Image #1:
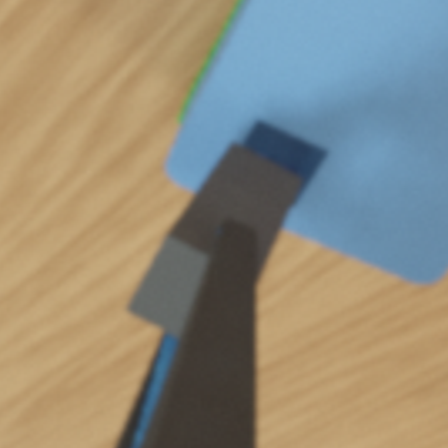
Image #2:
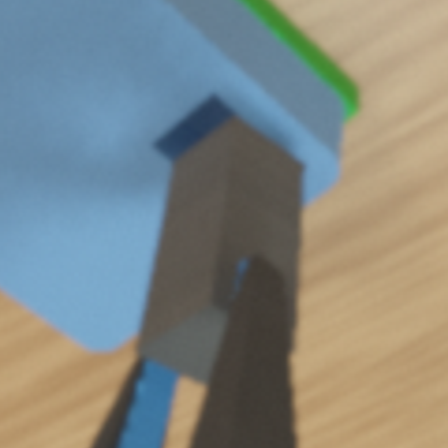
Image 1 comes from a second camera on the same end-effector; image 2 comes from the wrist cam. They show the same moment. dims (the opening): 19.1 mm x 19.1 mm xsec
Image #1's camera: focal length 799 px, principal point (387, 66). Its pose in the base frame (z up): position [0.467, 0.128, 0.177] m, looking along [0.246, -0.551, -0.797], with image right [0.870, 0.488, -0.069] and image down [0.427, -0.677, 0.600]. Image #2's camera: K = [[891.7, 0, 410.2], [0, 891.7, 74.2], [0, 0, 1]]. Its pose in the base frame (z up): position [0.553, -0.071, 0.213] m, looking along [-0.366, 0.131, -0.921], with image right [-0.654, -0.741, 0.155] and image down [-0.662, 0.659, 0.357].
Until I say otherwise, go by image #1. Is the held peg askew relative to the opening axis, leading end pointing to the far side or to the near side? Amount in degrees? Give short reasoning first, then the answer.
If it were straight, the held peg would be seen about 38° from end-on
It's seen about 30° from end-on
Its rear end leans 38 - 30 = 8° to the near side, so its leading end points to the far side
Answer: far side, 8°
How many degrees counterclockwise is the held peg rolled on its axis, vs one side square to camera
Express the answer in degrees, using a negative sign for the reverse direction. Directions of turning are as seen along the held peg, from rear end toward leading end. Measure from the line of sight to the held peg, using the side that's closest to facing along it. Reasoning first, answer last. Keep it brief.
Across its leading end, its midline runs from (215, 171) to (285, 210)
Square to the camera, that would run from (214, 171) to (285, 210)
So it's rolled about 0°
Answer: 0
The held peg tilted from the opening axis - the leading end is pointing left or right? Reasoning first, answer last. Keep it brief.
Leading end at (250, 191)
30 mm back along its center line: (212, 258)
If it were straight, that would be at (230, 282)
The difference has a component of 22.2 px left
At about 5.09 px/mm, that's 22.2 / 5.09 = 4.4 mm
Its rear end leans asin(4.4 / 30) = 8° that way, so its leading end points right
Answer: right
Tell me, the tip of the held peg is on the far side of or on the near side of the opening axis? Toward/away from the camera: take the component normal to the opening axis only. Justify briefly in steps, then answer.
Image #1: leading end at (250, 191), opening at (276, 164)
Image #2: leading end at (239, 162), opening at (215, 148)
Let g be the gap along the axis, d the offset away from image #1's camera, and s the offset to the right in image #1
s ≈ -4.7 mm
In image #1 it looks 7.0 mm out along the axis: 0.58 g + 0.81 d + 0.02 s = 7.0
In image #2 it looks 1.4 mm out along the axis: 0.56 g - 0.81 d - 0.18 s = 1.4
Solving: g = 6.7 mm, d = 4.0 mm
Answer: far side
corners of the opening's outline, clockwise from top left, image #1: (256, 118), (330, 151), (294, 207), (223, 177)
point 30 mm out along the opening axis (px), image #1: (261, 248)
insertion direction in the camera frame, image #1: [-0.02, -0.47, 0.88]
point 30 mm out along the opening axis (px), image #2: (186, 239)
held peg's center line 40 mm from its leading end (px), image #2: (218, 334)
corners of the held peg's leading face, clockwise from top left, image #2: (173, 161), (236, 114), (305, 163), (242, 206)
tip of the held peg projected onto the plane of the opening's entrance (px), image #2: (244, 144)
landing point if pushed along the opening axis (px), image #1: (254, 174)
